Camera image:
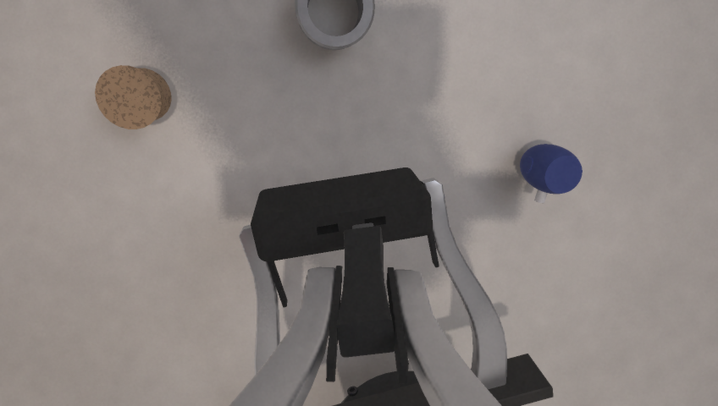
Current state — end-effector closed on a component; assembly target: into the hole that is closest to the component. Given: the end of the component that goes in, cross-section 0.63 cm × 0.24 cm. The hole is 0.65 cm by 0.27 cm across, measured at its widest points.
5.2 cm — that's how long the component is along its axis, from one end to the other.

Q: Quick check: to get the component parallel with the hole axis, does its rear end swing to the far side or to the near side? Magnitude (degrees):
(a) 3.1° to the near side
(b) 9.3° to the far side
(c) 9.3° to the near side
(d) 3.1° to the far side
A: d

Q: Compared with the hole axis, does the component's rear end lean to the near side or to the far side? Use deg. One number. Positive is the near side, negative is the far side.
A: 3.1

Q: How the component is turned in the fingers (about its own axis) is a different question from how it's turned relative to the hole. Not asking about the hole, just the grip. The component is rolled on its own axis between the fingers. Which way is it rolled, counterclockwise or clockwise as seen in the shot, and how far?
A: Counterclockwise, 9.8°

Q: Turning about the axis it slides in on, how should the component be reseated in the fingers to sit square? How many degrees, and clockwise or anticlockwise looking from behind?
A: 9.8 degrees clockwise

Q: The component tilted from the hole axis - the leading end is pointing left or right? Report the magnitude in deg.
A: 5.7° right

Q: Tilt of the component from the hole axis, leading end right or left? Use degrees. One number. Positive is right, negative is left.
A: 5.7

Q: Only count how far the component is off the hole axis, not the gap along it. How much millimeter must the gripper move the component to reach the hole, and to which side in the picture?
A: 3.9 mm to the right

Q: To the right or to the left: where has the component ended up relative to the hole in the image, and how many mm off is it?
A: To the left, 3.9 mm

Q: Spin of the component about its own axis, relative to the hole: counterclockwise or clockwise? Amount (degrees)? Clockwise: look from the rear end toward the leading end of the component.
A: 0.5° counterclockwise
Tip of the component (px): (363, 226)
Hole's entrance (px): (375, 221)
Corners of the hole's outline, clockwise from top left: (364, 219), (385, 215), (386, 223), (365, 227)
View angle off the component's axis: 23.4°
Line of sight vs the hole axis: 25.4°
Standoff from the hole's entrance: 2.3 mm
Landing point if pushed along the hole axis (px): (362, 223)
